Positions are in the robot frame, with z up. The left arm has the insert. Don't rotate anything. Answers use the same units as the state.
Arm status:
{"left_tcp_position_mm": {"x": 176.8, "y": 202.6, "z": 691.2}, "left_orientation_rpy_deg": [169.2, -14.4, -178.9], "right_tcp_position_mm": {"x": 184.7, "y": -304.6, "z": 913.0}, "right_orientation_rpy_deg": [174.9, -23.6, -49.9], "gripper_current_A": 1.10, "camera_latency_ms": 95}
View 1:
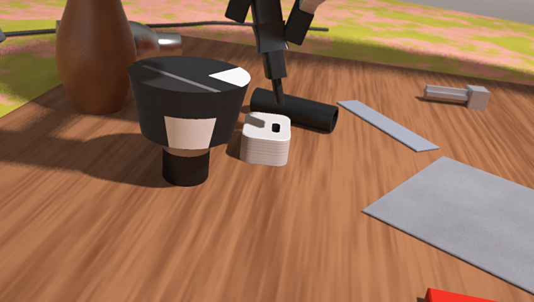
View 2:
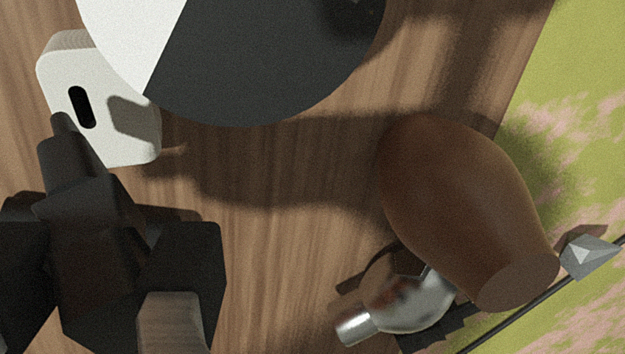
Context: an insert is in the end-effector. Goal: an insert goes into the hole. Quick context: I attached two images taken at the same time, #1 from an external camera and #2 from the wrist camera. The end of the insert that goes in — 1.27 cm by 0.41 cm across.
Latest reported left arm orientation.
[169.2, -14.4, -178.9]
